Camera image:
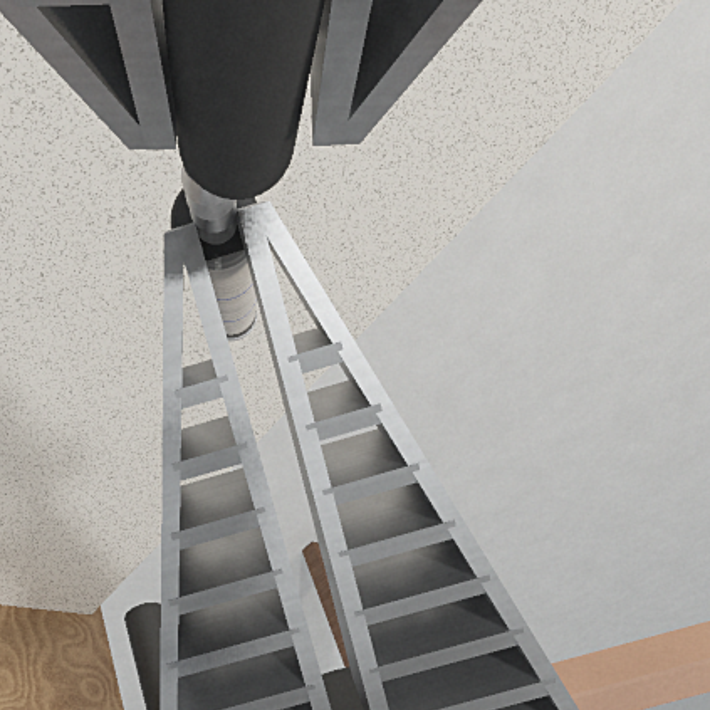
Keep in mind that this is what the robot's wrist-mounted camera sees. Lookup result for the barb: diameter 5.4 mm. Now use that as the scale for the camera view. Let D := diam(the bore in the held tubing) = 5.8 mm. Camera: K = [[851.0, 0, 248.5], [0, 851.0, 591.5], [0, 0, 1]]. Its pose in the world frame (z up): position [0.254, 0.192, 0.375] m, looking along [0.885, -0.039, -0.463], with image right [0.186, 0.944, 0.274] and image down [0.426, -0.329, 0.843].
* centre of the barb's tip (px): (204,160)
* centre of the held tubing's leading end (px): (236,140)
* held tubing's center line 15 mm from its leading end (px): (240,45)
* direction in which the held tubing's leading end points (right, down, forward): [-0.04, -0.09, 1.00]
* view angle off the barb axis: 16 degrees
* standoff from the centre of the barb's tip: 6.0 mm
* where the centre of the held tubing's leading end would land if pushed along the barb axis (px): (237,161)
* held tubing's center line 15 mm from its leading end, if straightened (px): (232,70)
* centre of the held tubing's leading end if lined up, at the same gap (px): (201,139)
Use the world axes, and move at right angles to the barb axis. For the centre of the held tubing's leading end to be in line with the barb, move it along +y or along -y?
-y
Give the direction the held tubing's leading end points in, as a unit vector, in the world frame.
[0.84, -0.04, -0.54]
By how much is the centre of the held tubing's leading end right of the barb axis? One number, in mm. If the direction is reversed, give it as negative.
+3.0
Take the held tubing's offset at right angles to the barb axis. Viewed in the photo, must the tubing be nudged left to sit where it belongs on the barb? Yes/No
Yes
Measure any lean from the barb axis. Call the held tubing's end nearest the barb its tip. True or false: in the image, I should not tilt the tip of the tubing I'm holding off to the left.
True
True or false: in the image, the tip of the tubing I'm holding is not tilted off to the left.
False
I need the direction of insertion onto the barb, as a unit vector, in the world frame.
[0.79, 0.03, -0.62]
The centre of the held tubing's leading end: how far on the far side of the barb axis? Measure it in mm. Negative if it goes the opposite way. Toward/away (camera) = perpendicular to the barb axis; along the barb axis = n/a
-0.4
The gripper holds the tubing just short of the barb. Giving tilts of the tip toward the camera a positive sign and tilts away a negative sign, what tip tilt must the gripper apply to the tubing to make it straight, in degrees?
-6°
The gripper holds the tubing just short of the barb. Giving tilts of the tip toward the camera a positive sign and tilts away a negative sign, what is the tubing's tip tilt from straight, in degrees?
+6°
